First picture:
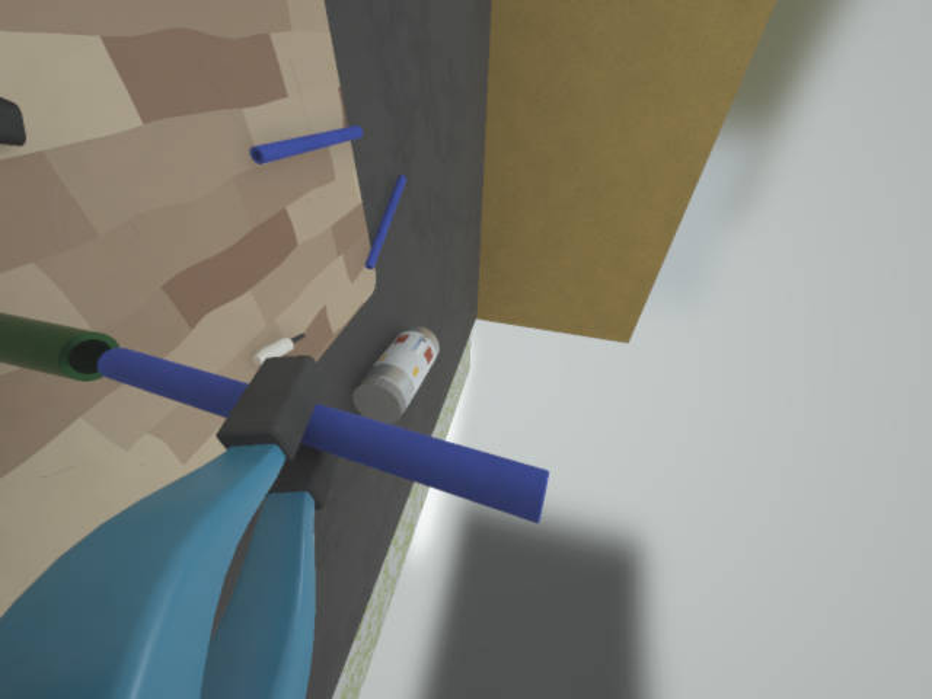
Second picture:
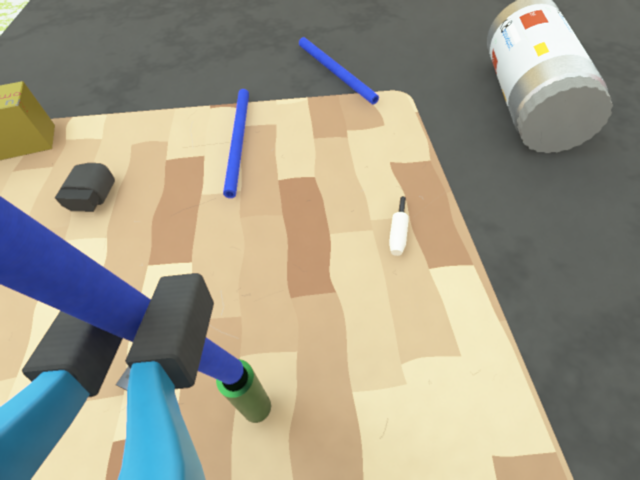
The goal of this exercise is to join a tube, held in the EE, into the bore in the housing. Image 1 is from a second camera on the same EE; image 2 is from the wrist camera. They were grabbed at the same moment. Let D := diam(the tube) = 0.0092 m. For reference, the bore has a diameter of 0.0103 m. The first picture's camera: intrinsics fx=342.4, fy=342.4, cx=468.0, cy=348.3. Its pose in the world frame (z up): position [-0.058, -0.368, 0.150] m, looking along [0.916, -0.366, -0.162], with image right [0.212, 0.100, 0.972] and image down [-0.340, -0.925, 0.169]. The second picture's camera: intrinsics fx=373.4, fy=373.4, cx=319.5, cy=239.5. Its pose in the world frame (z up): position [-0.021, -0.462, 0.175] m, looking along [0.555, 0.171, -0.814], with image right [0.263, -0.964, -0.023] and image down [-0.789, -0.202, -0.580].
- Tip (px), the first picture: (118, 363)
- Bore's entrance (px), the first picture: (91, 356)
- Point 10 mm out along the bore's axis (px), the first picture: (119, 362)
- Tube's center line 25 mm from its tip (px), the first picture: (178, 382)
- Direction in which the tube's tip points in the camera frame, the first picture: [-0.94, -0.19, 0.30]
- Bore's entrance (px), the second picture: (235, 377)
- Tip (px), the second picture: (230, 370)
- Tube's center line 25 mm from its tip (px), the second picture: (206, 356)
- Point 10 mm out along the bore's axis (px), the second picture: (229, 370)
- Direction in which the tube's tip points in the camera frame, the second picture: [0.09, 0.47, 0.88]
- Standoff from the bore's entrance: 9 mm
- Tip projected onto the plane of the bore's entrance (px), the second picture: (236, 377)
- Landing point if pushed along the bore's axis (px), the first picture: (92, 357)
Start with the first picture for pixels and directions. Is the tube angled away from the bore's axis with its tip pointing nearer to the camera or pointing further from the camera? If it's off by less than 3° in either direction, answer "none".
Further
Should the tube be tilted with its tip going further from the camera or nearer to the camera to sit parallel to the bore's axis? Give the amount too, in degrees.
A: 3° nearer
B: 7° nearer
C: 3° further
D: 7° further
B
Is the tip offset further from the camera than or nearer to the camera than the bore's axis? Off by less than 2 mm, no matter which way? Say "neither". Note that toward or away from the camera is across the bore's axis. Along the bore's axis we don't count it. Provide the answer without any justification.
neither
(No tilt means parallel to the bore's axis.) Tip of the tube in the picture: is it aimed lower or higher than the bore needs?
higher
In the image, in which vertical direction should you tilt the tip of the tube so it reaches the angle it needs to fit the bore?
Down
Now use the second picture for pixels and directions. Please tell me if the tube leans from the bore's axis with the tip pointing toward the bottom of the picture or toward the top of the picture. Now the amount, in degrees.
7° up
